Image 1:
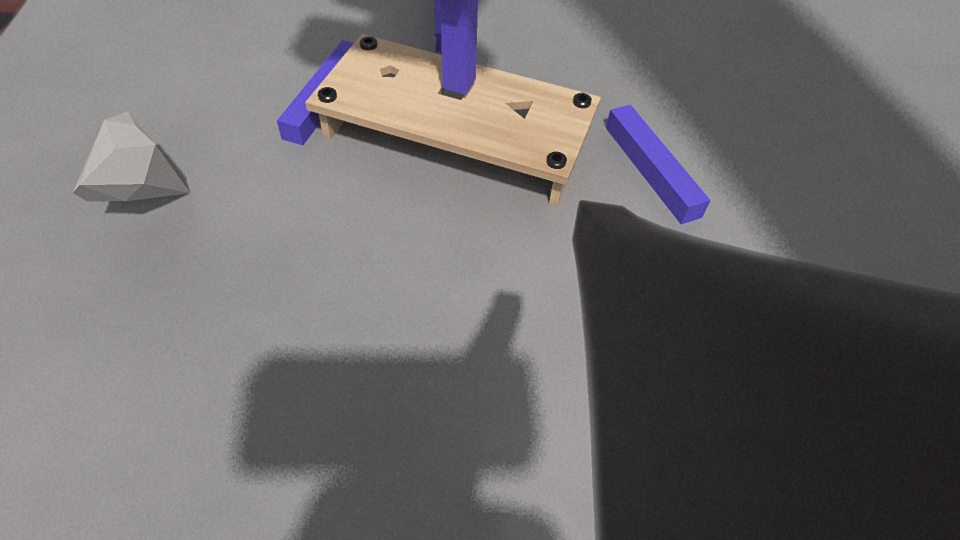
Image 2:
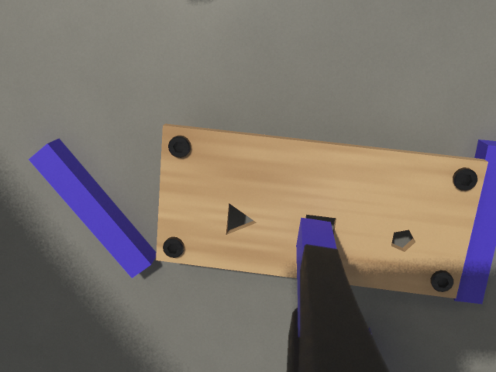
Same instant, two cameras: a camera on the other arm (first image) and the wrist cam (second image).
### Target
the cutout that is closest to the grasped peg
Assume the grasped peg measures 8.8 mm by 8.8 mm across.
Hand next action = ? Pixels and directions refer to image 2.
Twist the grasped peg 2° counterclockwise, as seen from its rear end. Move the grasped peg 1.8 mm right. Then push it straight in.
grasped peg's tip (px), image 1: (459, 83)
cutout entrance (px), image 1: (453, 89)
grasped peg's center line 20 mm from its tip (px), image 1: (459, 33)
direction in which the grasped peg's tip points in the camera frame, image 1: [-0.03, 0.57, 0.82]
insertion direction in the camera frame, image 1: [-0.04, 0.60, 0.80]
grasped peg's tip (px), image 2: (313, 233)
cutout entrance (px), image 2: (319, 230)
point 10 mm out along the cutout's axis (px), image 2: (320, 243)
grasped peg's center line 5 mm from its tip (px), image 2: (314, 239)
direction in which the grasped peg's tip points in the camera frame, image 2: [0.08, -0.25, 0.96]
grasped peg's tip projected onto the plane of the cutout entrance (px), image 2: (312, 230)
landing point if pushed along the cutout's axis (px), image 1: (459, 90)
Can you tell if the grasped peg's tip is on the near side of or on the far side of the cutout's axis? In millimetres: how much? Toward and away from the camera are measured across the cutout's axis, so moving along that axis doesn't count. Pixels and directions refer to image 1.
0.5 mm to the near side
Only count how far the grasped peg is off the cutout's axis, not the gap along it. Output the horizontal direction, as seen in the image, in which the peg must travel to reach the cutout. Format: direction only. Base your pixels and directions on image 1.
left
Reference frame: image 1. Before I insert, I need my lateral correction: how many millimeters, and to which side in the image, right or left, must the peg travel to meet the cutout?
1.8 mm, left
